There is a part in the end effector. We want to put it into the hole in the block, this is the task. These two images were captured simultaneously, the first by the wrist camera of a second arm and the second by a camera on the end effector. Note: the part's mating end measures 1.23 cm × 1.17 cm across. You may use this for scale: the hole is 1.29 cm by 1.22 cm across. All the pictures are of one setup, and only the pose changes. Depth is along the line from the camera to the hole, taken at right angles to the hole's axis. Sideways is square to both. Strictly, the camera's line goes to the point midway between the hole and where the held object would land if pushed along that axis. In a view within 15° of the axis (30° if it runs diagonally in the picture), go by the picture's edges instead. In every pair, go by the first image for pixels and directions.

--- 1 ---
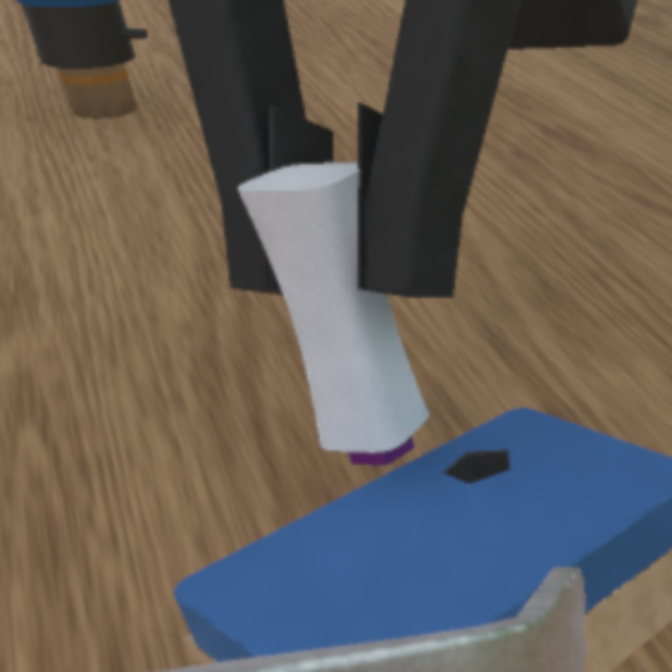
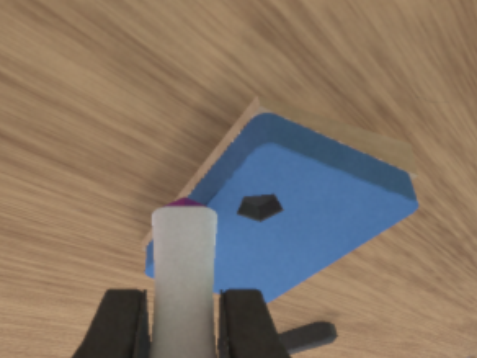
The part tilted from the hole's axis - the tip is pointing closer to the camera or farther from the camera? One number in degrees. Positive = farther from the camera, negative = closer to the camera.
1

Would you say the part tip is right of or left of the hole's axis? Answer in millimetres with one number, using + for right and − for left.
-17.1

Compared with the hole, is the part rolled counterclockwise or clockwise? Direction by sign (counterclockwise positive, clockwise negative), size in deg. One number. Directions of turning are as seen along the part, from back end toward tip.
27

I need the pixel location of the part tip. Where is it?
[382, 452]

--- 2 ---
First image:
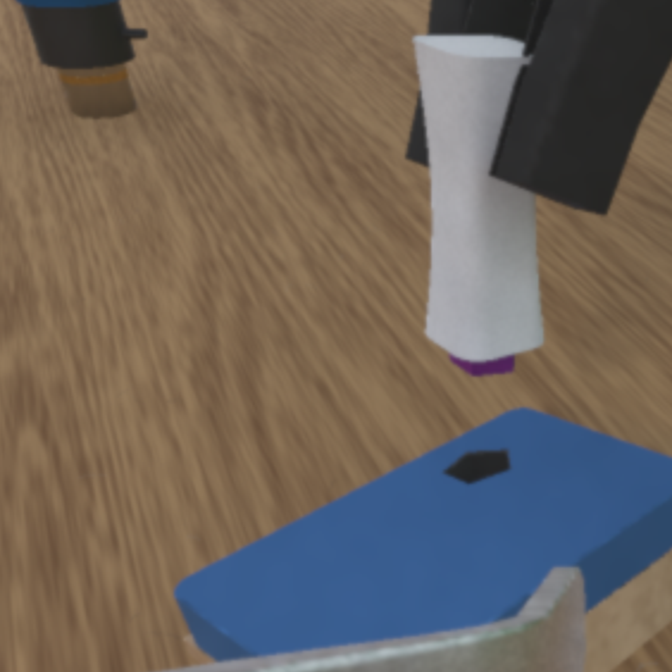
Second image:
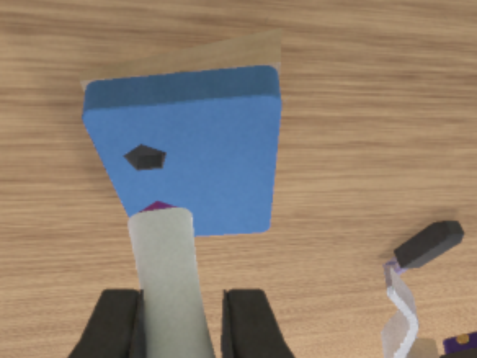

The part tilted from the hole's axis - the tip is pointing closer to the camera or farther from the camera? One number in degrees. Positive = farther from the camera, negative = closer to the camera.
4

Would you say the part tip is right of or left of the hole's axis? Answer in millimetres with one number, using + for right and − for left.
5.4

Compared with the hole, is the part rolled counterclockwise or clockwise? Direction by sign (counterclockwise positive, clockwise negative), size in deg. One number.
-6

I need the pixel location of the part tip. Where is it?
[485, 363]

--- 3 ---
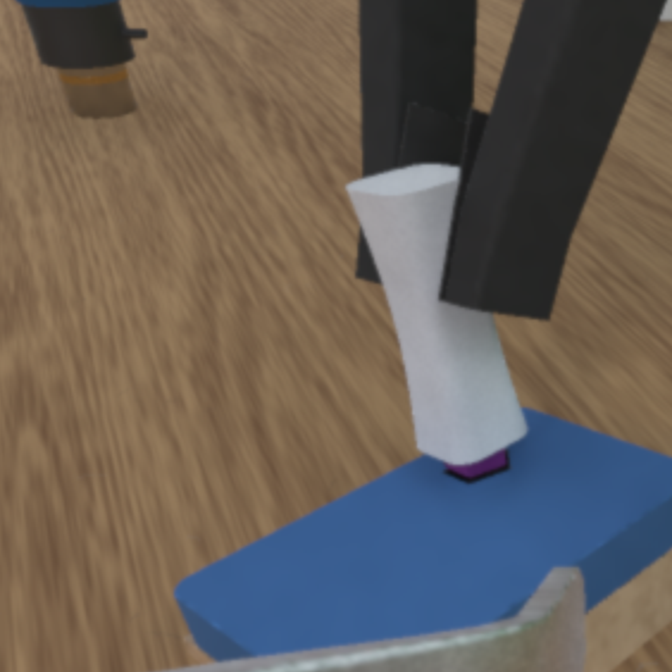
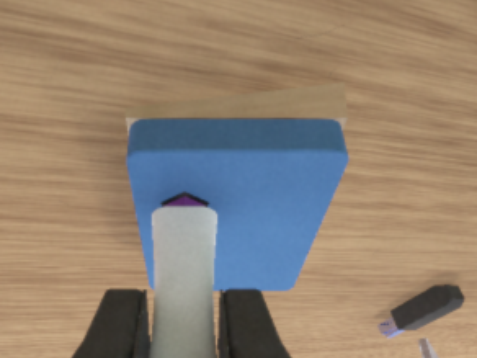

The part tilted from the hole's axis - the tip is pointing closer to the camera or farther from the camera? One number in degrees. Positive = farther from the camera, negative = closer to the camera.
0

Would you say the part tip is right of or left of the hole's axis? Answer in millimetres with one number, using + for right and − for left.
0.0

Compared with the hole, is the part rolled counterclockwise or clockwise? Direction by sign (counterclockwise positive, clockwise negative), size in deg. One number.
0

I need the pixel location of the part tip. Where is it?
[478, 461]
